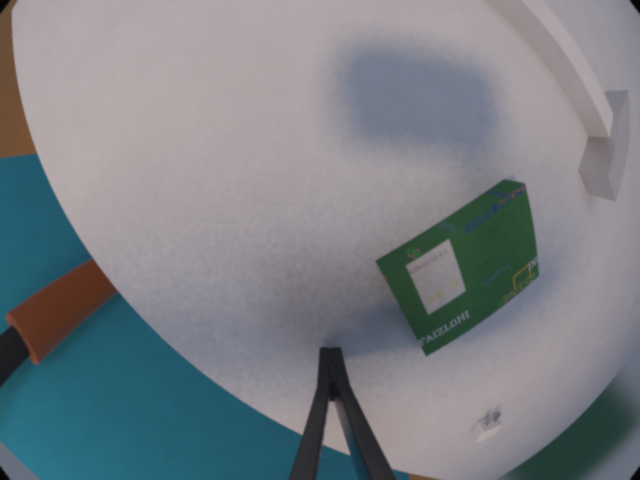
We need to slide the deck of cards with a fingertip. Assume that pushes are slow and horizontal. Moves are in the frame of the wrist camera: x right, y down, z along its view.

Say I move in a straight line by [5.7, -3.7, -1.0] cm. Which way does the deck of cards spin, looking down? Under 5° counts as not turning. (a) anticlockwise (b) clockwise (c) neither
c
